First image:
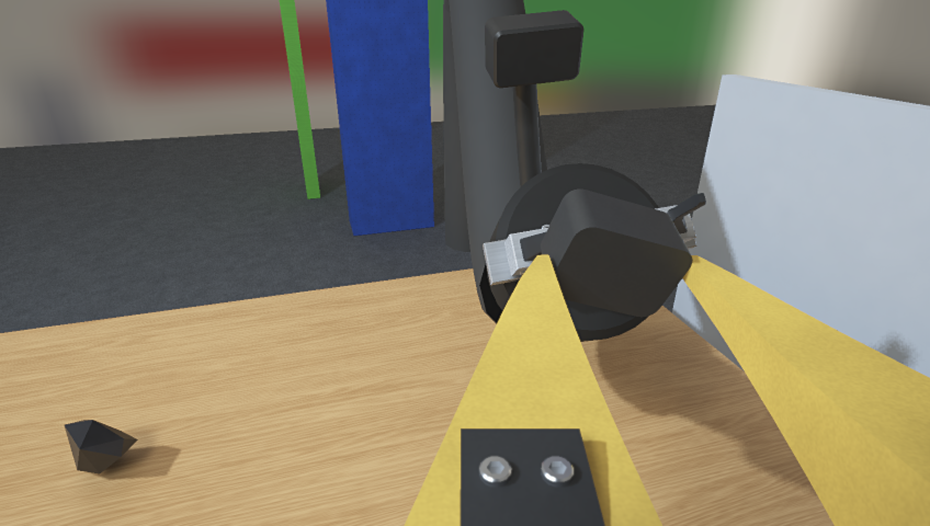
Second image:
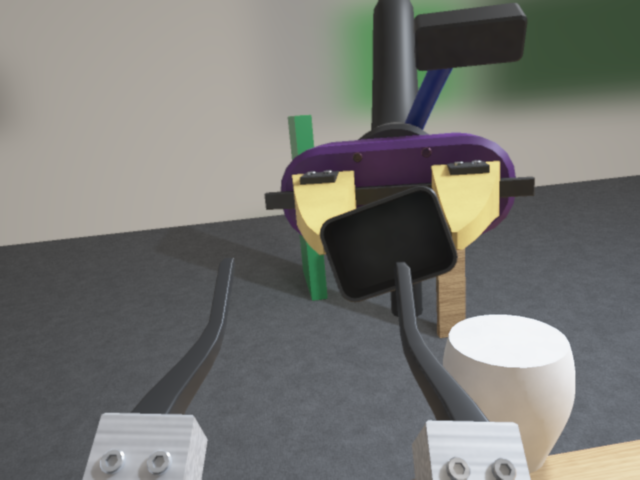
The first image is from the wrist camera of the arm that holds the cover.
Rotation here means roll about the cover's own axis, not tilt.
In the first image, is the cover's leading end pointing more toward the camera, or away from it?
Away
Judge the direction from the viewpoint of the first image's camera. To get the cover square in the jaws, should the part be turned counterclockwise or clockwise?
Counterclockwise
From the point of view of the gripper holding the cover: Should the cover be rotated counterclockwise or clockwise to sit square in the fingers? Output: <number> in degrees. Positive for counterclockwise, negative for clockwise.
+17.1
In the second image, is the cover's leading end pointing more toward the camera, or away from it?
Toward
